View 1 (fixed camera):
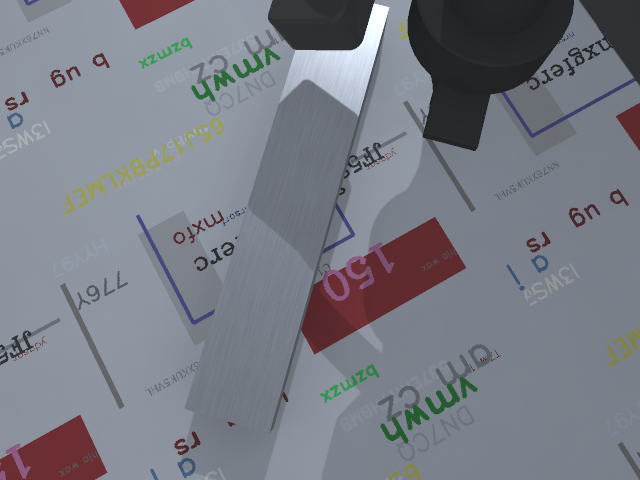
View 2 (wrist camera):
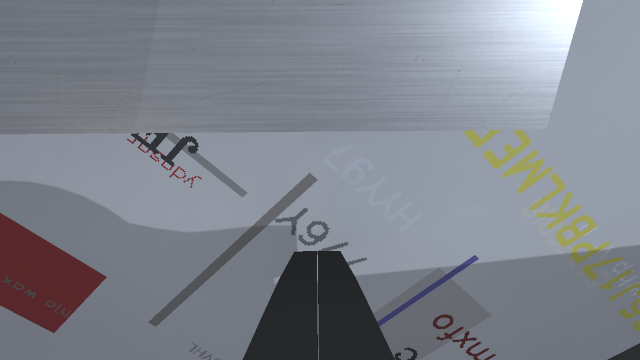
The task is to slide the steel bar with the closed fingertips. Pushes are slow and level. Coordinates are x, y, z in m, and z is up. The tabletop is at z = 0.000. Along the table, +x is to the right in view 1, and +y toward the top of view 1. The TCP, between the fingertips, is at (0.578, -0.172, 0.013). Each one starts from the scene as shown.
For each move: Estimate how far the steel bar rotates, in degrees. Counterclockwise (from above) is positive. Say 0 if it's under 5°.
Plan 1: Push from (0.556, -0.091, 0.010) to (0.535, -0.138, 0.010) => 0
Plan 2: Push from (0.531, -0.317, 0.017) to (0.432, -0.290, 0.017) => -31
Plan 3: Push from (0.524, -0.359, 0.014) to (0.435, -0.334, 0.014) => -21
